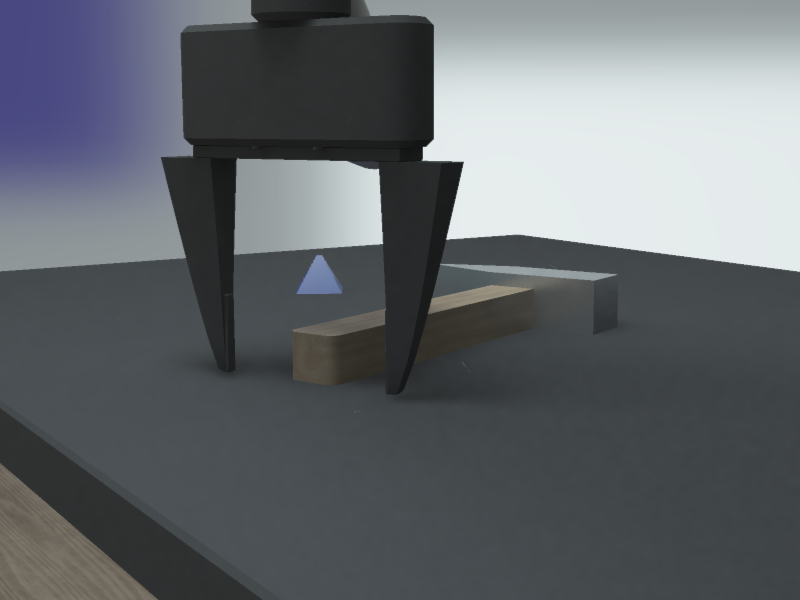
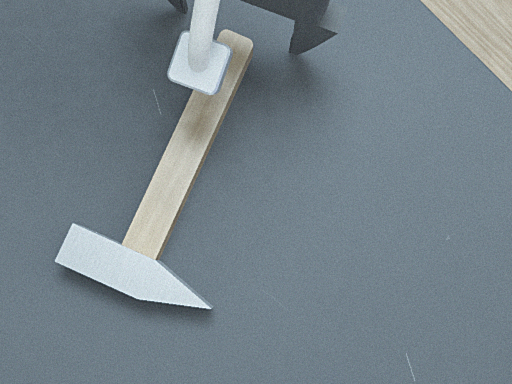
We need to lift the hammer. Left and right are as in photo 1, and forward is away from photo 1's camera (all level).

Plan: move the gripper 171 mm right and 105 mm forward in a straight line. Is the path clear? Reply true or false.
false
